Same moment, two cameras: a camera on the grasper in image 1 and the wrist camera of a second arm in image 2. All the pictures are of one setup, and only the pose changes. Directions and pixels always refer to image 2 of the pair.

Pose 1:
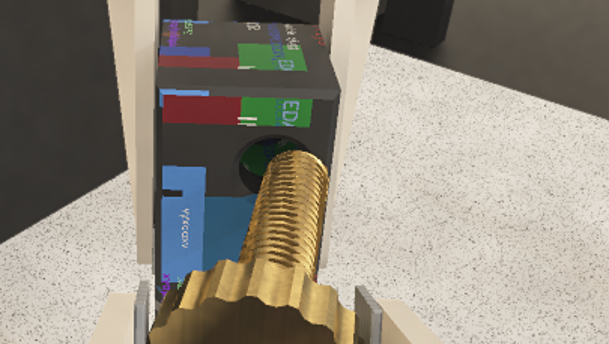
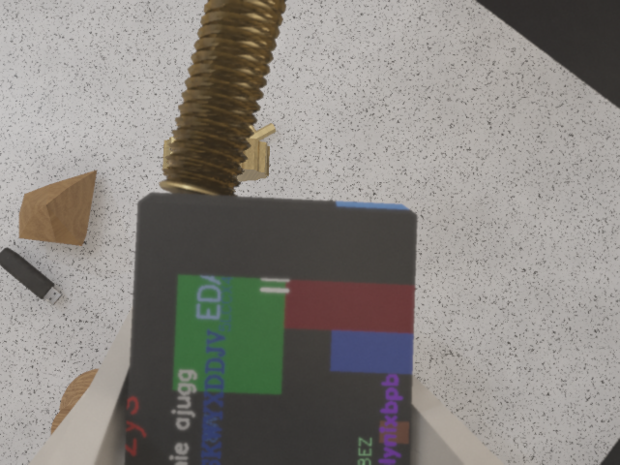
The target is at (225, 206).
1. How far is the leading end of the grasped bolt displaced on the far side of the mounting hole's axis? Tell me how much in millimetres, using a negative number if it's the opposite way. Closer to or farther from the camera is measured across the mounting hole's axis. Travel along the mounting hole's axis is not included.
0
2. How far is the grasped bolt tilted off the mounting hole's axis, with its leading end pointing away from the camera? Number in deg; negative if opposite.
0

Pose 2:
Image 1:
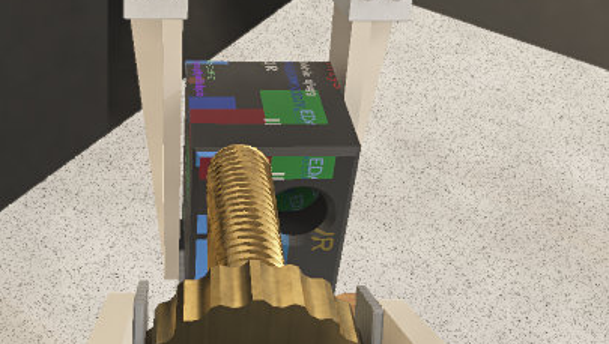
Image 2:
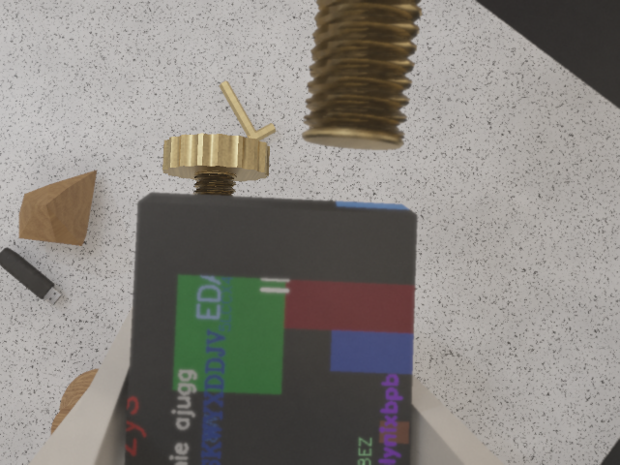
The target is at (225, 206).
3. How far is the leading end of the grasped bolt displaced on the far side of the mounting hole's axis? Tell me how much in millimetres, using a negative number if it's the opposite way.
-19
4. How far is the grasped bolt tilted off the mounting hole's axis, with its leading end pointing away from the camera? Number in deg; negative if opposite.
6
